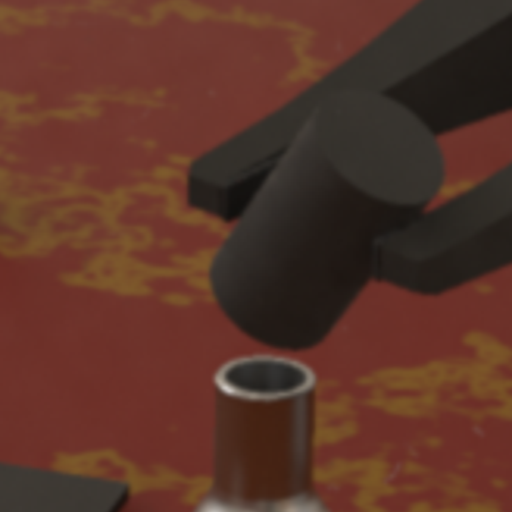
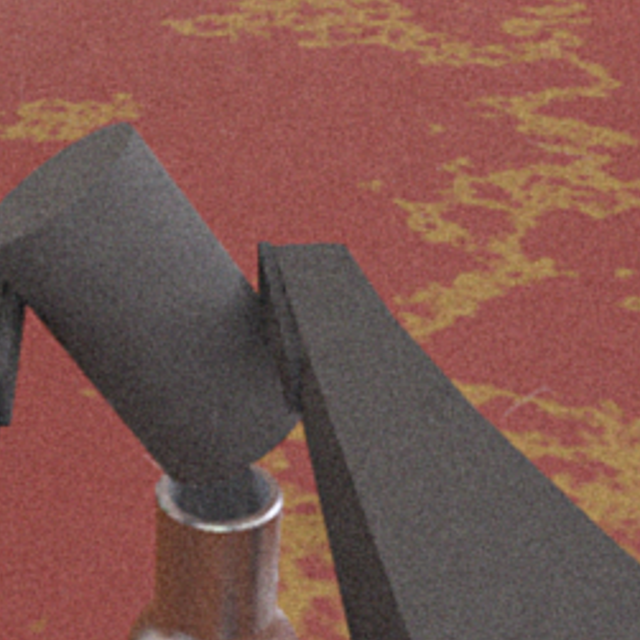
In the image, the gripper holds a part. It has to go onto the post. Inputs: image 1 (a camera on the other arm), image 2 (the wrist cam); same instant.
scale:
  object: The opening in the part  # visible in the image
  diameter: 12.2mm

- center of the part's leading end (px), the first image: (270, 295)
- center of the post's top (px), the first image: (265, 376)
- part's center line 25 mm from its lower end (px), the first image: (377, 149)
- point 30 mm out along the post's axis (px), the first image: (272, 111)
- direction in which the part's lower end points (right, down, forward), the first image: [-0.40, 0.64, 0.65]
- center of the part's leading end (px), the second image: (240, 422)
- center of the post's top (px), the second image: (218, 490)
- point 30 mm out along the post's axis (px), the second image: (230, 168)
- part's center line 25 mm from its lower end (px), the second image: (58, 190)
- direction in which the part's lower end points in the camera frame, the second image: [0.59, 0.74, 0.31]
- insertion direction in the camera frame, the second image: [0.01, 0.89, 0.45]
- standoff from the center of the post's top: 8 mm
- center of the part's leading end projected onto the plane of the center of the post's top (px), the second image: (236, 505)
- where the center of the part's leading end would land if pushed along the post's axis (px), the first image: (269, 366)

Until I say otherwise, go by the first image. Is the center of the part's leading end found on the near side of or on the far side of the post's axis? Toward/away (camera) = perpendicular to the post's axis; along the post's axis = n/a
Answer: far side

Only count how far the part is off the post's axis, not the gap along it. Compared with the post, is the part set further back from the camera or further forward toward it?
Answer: Further back

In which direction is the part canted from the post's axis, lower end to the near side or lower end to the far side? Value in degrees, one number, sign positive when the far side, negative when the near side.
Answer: 26

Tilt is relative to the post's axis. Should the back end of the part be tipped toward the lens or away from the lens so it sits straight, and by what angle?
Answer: Away from the lens, 26°

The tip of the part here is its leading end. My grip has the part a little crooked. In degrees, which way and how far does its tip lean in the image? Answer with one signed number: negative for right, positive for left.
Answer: 25°

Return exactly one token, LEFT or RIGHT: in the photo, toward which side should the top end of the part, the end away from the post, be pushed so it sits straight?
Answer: LEFT

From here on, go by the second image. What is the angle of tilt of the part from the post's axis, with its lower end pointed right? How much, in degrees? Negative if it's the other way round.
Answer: 36

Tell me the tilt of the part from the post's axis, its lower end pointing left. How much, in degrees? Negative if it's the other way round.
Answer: -36
